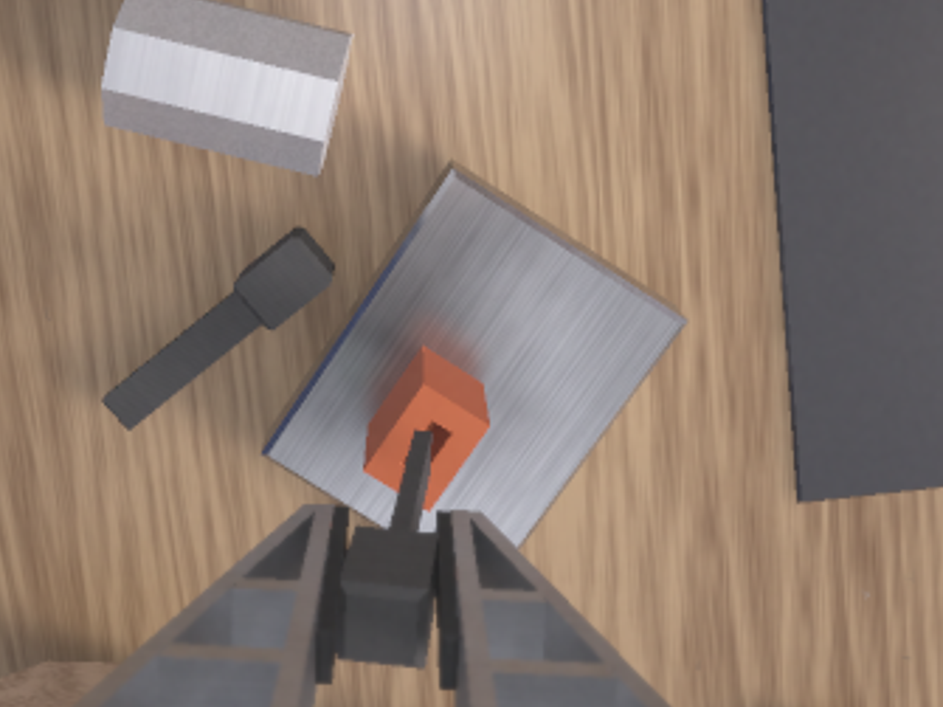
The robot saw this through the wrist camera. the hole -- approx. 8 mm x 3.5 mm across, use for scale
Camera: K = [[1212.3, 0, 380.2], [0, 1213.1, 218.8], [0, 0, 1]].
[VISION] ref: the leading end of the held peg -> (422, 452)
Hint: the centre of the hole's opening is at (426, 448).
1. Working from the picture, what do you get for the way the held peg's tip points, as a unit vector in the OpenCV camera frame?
[0.13, -0.25, 0.96]
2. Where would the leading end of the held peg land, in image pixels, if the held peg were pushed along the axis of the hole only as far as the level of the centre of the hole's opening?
(422, 443)
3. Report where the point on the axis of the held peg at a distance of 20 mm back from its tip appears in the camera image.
(406, 519)
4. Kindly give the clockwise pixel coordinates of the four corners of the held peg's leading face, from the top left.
(414, 428), (432, 430), (430, 475), (412, 473)
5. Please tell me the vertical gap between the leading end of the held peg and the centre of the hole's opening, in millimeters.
3.1
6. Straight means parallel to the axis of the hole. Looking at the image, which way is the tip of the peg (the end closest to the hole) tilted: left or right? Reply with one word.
right
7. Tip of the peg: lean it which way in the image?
Left
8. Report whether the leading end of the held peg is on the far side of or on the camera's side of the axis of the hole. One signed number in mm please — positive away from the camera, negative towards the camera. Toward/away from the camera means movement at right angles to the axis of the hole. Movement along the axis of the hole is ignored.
-0.8
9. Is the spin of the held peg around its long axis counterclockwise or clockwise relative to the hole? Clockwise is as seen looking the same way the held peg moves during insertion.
Counterclockwise
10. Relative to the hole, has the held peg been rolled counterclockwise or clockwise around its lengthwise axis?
Counterclockwise
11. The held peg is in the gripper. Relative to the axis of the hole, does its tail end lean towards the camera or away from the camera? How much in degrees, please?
2.9 deg away
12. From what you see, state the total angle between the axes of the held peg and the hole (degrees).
6.9
